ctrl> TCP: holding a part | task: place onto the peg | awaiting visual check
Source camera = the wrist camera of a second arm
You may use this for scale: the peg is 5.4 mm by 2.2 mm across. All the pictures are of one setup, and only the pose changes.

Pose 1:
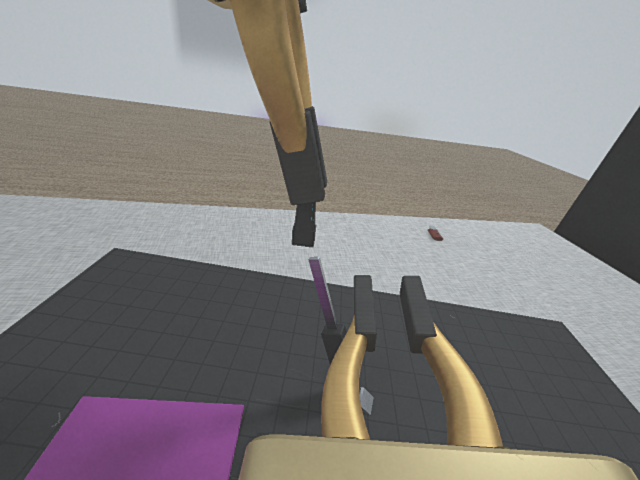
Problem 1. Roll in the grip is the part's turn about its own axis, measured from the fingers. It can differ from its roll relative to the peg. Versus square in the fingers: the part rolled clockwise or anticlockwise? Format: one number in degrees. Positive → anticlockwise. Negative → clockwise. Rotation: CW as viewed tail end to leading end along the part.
0

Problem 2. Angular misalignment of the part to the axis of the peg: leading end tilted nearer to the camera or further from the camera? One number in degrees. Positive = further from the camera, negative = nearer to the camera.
10

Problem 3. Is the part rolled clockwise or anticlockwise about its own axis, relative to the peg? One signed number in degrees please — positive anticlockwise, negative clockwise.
14

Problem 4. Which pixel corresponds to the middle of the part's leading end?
(303, 242)

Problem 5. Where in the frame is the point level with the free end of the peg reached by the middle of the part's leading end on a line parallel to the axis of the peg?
(307, 258)

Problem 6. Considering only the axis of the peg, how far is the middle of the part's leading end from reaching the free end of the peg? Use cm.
0.86 cm

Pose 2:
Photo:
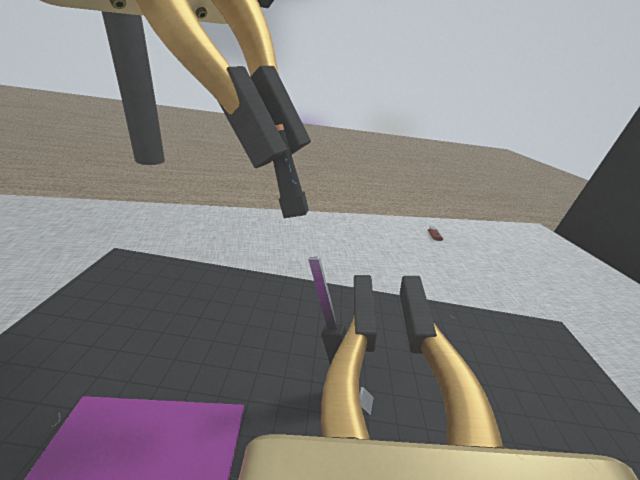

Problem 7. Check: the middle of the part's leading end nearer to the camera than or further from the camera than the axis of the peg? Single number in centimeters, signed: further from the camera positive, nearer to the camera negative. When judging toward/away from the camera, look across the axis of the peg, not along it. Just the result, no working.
-0.34

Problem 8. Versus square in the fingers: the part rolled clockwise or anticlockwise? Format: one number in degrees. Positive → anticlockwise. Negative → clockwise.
26

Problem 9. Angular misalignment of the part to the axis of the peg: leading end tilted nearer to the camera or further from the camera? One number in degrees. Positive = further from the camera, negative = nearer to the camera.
-3

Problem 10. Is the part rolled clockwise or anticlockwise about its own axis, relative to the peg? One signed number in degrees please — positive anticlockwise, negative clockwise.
11

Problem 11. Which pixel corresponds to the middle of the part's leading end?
(296, 214)

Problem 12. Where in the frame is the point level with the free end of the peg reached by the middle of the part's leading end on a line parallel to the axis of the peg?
(309, 261)

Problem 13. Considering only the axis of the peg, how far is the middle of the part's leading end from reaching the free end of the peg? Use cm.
2.40 cm

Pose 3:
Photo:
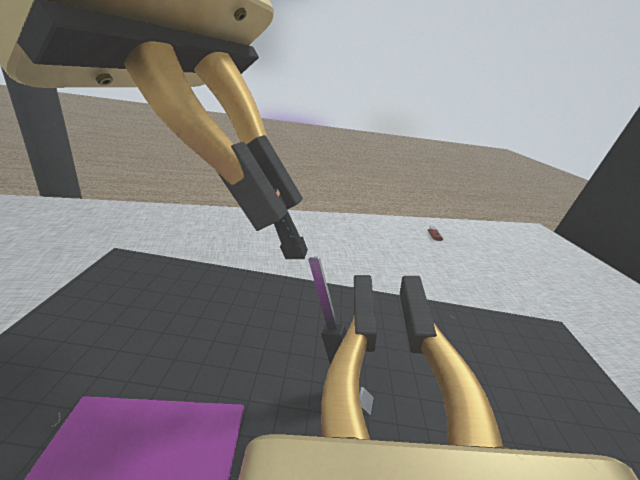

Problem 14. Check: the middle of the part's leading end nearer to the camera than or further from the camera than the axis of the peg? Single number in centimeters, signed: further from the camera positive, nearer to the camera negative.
0.43

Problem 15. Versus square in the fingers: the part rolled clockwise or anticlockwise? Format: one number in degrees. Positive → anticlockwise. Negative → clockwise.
3

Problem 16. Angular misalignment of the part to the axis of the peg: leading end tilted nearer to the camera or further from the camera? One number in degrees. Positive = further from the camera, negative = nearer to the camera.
14

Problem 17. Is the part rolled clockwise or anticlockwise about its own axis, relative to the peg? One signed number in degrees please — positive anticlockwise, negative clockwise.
2

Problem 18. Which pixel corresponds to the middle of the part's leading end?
(296, 254)

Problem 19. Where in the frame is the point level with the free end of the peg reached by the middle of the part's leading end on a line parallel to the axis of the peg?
(297, 257)

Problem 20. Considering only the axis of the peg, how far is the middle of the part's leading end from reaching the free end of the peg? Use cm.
0.16 cm

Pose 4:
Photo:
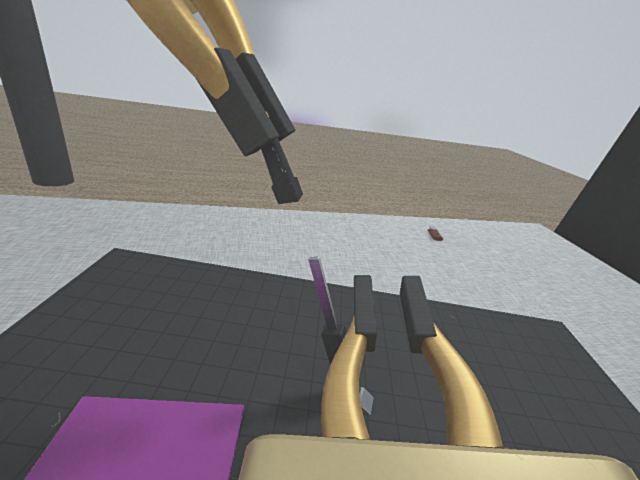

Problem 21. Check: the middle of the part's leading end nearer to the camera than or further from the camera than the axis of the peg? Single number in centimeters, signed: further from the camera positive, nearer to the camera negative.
0.20

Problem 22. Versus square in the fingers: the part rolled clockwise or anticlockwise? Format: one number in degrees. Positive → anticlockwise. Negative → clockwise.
0

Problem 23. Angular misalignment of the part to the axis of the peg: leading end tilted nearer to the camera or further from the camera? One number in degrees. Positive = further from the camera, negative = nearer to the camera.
8

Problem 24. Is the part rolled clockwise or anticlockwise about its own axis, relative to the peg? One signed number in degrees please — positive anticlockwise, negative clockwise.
0

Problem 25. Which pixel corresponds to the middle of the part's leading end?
(290, 199)

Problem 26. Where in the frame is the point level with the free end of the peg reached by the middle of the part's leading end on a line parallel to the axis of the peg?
(307, 257)

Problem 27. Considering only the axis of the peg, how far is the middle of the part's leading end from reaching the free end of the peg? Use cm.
2.96 cm

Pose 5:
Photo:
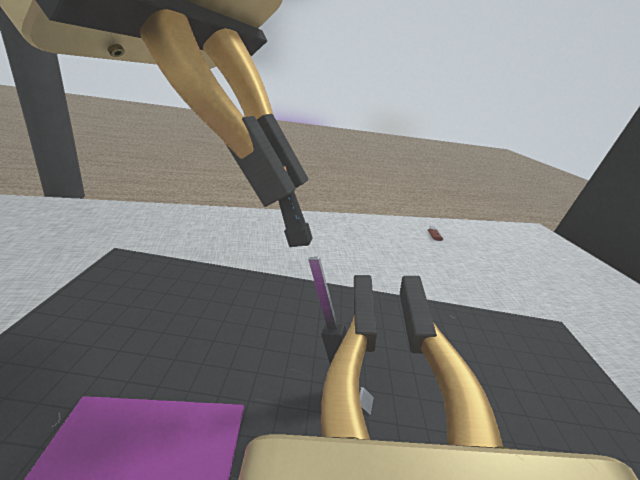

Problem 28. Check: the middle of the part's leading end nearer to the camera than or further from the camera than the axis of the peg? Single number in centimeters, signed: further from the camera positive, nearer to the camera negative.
0.16

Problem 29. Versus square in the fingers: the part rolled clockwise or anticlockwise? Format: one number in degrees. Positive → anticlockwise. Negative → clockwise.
4

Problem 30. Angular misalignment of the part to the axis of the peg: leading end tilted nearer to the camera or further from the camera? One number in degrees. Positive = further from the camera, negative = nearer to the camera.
2

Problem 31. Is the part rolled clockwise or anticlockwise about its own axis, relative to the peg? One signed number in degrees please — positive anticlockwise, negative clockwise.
4

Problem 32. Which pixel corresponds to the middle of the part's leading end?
(301, 243)

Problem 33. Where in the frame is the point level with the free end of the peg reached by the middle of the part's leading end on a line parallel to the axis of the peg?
(305, 258)

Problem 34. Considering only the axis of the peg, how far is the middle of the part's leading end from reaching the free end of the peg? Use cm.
0.82 cm

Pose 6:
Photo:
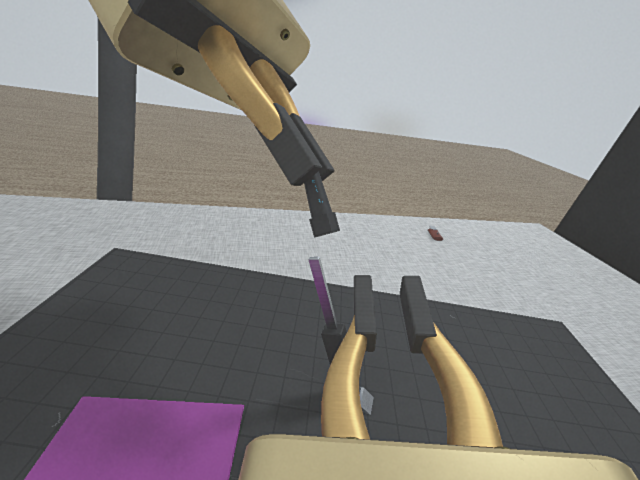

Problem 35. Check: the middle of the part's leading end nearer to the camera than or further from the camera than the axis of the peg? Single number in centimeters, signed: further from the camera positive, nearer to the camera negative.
-0.66

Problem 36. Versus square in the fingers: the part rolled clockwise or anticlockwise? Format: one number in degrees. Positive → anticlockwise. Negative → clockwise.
-12

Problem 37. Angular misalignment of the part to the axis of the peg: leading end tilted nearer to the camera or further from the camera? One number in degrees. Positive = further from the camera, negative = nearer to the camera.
-23

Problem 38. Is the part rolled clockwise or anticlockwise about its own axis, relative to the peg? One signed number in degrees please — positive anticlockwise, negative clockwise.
-12

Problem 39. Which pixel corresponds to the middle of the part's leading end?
(327, 234)

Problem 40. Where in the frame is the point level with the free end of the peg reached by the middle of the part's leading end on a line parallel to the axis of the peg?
(333, 259)

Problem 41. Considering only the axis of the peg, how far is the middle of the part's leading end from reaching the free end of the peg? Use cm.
1.28 cm

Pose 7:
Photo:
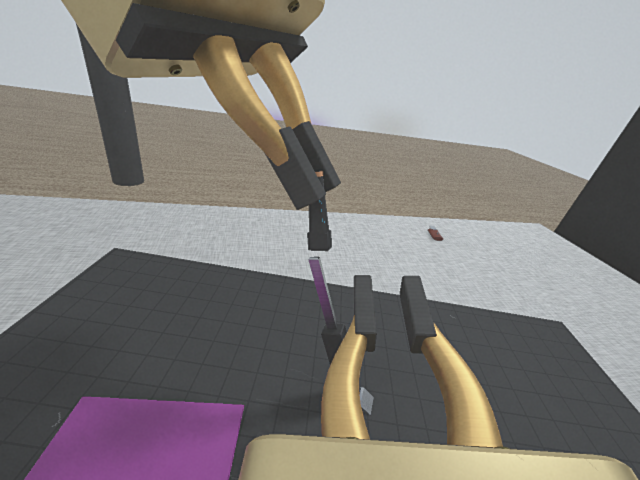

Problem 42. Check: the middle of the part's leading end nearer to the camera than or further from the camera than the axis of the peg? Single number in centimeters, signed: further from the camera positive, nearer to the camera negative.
0.18

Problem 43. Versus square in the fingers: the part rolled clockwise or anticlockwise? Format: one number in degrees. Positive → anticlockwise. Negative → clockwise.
10

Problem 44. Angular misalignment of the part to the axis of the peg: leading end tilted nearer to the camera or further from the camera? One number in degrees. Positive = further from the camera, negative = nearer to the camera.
-10

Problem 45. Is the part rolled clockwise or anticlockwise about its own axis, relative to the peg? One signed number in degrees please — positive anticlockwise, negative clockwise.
2

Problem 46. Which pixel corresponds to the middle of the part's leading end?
(320, 249)

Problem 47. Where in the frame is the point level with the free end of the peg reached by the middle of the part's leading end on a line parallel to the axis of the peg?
(321, 253)

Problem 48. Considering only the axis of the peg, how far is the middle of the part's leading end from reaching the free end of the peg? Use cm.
0.25 cm

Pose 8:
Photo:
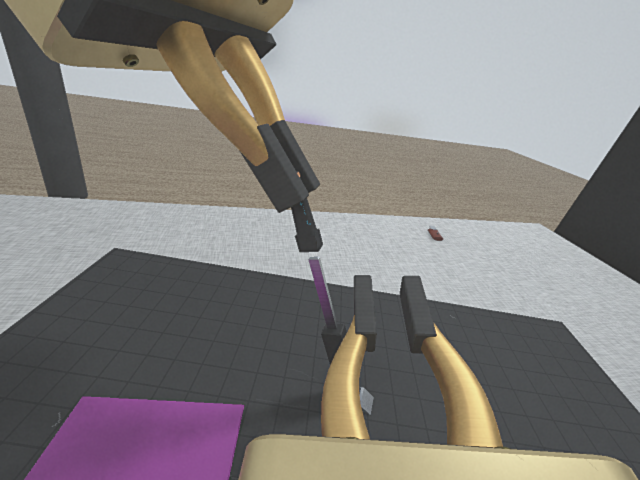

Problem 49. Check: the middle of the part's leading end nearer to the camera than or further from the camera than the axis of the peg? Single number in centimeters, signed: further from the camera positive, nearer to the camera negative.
0.00

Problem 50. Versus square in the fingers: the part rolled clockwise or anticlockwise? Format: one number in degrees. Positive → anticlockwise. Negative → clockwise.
0

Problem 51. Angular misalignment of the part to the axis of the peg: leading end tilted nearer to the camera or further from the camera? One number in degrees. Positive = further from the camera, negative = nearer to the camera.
0

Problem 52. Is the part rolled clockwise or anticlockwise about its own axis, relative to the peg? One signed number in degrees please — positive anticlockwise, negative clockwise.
0

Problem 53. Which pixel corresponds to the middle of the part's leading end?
(311, 248)

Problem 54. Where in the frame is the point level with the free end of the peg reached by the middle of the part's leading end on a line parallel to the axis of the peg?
(313, 257)

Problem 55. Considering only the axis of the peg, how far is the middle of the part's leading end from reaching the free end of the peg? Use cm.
0.46 cm
